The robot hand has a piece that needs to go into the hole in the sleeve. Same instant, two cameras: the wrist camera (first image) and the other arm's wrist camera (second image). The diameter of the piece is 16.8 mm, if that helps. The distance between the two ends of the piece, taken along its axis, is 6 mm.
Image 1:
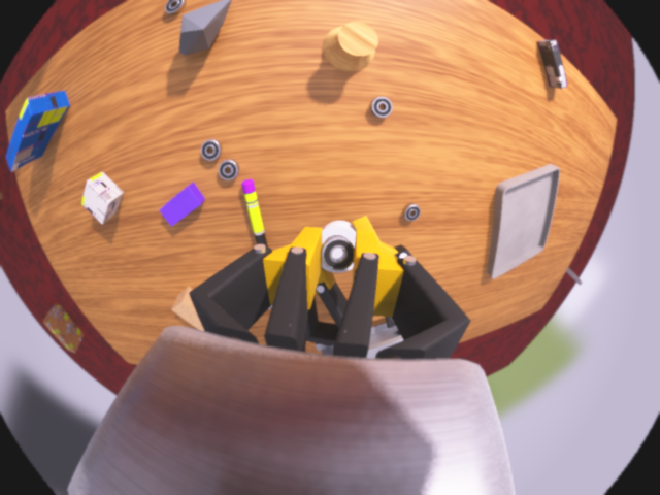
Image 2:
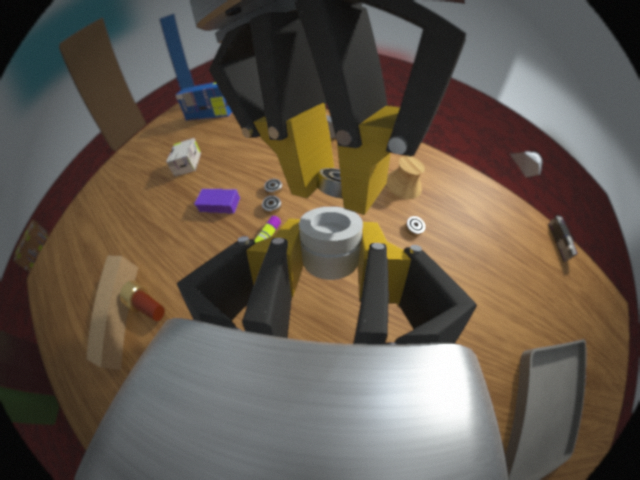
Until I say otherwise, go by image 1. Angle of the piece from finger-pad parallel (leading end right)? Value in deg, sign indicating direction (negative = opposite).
-12

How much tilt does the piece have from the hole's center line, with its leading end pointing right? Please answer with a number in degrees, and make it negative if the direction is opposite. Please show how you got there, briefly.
Leading end at (336, 252)
10 mm back along its center line: (339, 256)
If it were straight, that would be at (335, 258)
The difference has a component of 3.9 px right
At about 2.15 px/mm, that's 3.9 / 2.15 = 1.8 mm
Its tail end leans asin(1.8 / 10) = 10° that way, so its leading end points left
Final answer: -10

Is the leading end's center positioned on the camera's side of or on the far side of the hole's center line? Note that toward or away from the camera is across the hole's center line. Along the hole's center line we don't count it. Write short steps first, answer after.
Image 1: leading end at (336, 252), hole at (337, 250)
Image 2: leading end at (336, 189), hole at (330, 221)
Let g be the gap along the axis, d the offset away from image 1's camera, and s the offset to the right in image 1
s ≈ 0.1 mm
In image 1 it looks 1.1 mm out along the axis: 0.27 g + 0.96 d = 1.1
In image 2 it looks 13.6 mm out along the axis: 0.85 g - 0.39 d - 0.36 s = 13.6
Solving: g = 14.7 mm, d = -3.0 mm
Final answer: Camera's side

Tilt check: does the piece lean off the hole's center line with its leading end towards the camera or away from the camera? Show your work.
Leading end at (336, 252)
10 mm back along its center line: (339, 256)
If it were straight, that would be at (335, 258)
The difference has a component of 3.0 px towards the camera
At about 2.05 px/mm, that's 3.0 / 2.05 = 1.5 mm
Its tail end leans asin(1.5 / 10) = 9° that way, so its leading end points away from the camera
Final answer: Away
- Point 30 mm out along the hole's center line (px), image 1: (332, 267)
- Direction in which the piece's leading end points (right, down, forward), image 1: [-0.11, -0.16, 0.98]
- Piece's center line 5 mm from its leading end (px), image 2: (339, 178)
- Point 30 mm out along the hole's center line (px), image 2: (330, 154)
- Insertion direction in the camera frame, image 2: [0.02, 0.80, 0.60]
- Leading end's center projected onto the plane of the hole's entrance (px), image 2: (335, 219)
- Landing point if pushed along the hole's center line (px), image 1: (338, 245)

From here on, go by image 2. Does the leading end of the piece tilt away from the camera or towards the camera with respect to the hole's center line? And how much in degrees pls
1° away

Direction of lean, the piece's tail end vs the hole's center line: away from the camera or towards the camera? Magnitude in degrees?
1° towards
